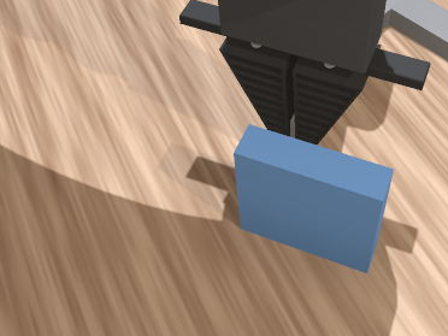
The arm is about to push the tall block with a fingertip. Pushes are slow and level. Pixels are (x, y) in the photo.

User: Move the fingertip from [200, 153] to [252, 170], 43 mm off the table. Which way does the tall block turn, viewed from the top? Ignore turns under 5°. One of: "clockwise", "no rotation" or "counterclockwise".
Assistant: no rotation
